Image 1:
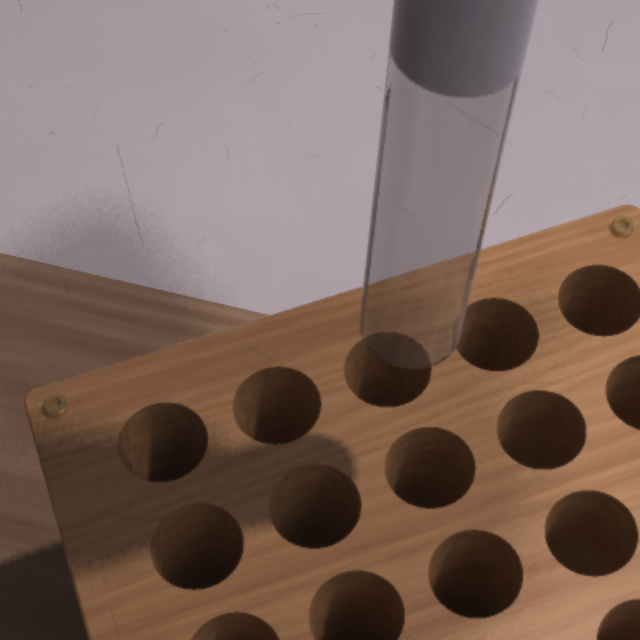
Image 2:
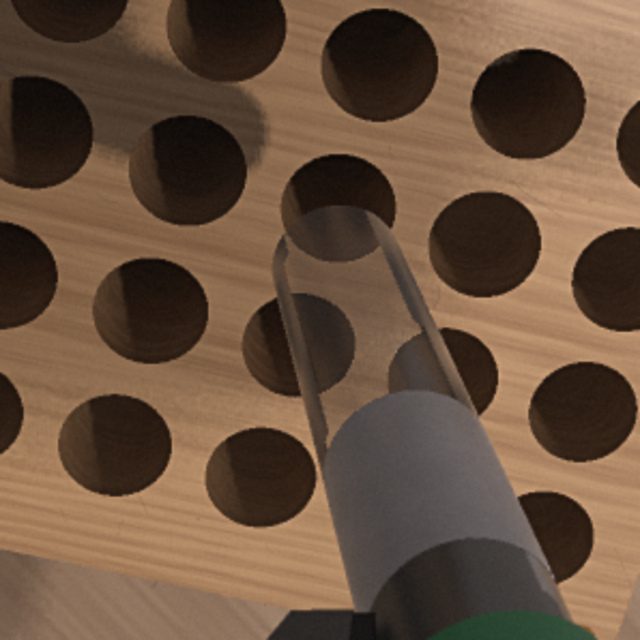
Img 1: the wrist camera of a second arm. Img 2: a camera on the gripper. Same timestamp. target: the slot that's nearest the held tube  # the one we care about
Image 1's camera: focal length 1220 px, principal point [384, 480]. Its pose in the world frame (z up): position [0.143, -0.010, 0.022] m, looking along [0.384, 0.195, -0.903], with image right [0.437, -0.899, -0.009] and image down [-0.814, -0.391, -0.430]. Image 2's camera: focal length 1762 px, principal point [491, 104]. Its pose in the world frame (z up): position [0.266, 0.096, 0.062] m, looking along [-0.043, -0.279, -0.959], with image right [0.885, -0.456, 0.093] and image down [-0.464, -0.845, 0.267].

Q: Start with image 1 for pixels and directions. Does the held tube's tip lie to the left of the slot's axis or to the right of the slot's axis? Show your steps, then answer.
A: Tip at [409, 330], slot at [430, 467]
Gap along the axis ≈ 37.4 mm
Pushed straight in, it lands at [407, 444]
Its miss has a component of 23.6 px left
Scale that way ≈ 5.68 px/mm
Offset = 23.6 / 5.68 = 4.2 mm
Answer: Left
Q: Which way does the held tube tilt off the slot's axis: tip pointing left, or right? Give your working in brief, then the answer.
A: Tip at [409, 330]
50 mm back along its center line: [453, 68]
If it were straight, that would be at [413, 89]
The difference has a component of 39.2 px right
At about 8.85 px/mm, that's 39.2 / 8.85 = 4.4 mm
Its back end leans asin(4.4 / 50) = 5° that way, so its tip points left
Answer: Left
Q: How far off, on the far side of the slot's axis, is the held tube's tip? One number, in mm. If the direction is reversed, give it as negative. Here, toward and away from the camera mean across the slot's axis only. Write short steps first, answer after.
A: Image 1: tip at [409, 330], slot at [430, 467]
Image 2: tip at [335, 263], slot at [338, 208]
Let g be the gap along the axis, d the offset away from image 1's camera, and s the offset to the right in image 1
s ≈ -4.2 mm
In image 1 it looks 20.2 mm out along the axis: 0.44 g + 0.9 d + 0.02 s = 20.2
In image 2 it looks 6.5 mm out along the axis: 0.32 g - 0.73 d + 0.61 s = 6.5
Solving: g = 37.7 mm, d = 4.1 mm
Answer: 4.1
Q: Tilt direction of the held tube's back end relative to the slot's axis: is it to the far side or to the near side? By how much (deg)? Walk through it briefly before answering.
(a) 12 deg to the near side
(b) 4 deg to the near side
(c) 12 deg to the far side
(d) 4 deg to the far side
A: Tip at [409, 330]
50 mm back along its center line: [453, 68]
If it were straight, that would be at [413, 89]
The difference has a component of 24.2 px to the far side
At about 6.73 px/mm, that's 24.2 / 6.73 = 3.6 mm
Its back end leans asin(3.6 / 50) = 4° that way, so its tip points to the near side
Answer: d
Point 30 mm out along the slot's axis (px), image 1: [435, 381]
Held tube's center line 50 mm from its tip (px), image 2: [403, 454]
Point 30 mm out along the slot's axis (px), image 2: [340, 287]
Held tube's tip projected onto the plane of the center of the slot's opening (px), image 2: [333, 168]
